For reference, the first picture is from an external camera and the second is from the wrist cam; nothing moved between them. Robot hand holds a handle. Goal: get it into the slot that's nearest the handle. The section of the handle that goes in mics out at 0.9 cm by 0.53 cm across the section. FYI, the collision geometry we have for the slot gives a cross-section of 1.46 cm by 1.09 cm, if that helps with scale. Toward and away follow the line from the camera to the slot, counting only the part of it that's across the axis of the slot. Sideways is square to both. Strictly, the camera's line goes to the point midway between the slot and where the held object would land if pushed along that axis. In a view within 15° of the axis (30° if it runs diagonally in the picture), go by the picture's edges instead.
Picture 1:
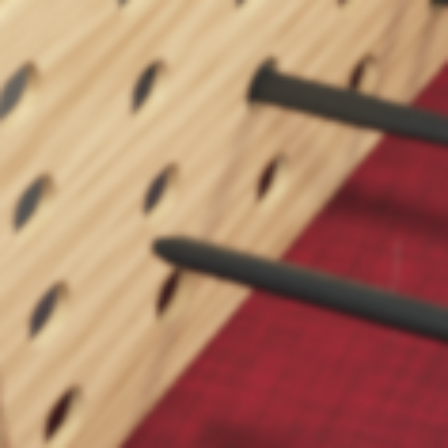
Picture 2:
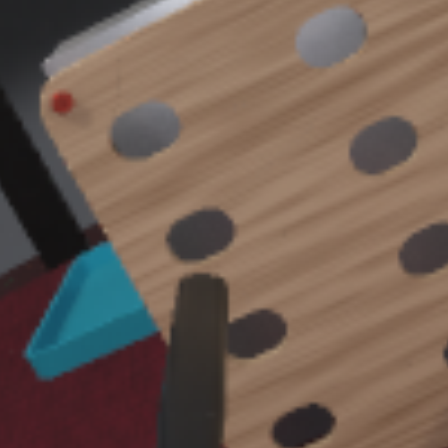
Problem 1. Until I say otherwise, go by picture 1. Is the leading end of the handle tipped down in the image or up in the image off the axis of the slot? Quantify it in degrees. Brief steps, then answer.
Leading end at [158, 244]
50 mm back along its center line: [401, 312]
If it were straight, that would be at [404, 317]
The difference has a component of 3.1 px up in the image
At about 5.99 px/mm, that's 3.1 / 5.99 = 0.5 mm
Its tail end leans asin(0.5 / 50) = 1° that way, so its leading end points down in the image
Answer: down, 1°
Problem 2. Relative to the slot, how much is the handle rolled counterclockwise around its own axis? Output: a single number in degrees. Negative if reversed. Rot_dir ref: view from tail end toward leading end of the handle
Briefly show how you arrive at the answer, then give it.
Across its leading end, its midline runs from [157, 253] to [159, 236]
Matched to the slot, that would run from [159, 252] to [157, 237]
So it's rolled about 27° clockwise
Answer: -27
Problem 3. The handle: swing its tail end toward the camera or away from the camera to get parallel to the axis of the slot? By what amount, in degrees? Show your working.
Leading end at [158, 244]
50 mm back along its center line: [401, 312]
If it were straight, that would be at [404, 317]
The difference has a component of 4.1 px toward the camera
At about 2.31 px/mm, that's 4.1 / 2.31 = 1.8 mm
Its tail end leans asin(1.8 / 50) = 2° that way, so its leading end points away from the camera
Answer: away, 2°
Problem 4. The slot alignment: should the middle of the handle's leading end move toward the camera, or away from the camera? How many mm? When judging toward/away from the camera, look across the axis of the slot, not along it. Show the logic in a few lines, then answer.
Picture 1: leading end at [158, 244], slot at [34, 207]
Picture 2: leading end at [202, 282], slot at [201, 237]
Let g be the gap along the axis, d the offset away from picture 1's camera, and s the offset downward in picture 1
s ≈ 0.2 mm
In picture 1 it looks 23.5 mm out along the axis: 0.86 g + 0.51 d = 23.5
In picture 2 it looks 0.2 mm across the axis (right is positive): 0.96 d - 0.27 s = 0.2
Solving: g = 27.2 mm, d = 0.3 mm
Answer: toward, 0.3 mm
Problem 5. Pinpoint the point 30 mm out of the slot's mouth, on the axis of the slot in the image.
[171, 247]
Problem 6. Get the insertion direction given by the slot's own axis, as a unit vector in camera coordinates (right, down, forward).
[-0.84, -0.11, 0.52]
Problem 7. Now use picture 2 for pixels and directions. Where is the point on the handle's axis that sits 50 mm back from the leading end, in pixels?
[193, 392]
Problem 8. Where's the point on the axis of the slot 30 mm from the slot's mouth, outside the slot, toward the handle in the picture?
[202, 286]
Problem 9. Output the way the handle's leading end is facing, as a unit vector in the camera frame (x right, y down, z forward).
[0.05, -0.29, 0.95]
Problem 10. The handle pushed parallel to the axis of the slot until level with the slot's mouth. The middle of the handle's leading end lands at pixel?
[202, 239]
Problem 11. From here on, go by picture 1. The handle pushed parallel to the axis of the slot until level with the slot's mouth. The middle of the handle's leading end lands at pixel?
[34, 208]
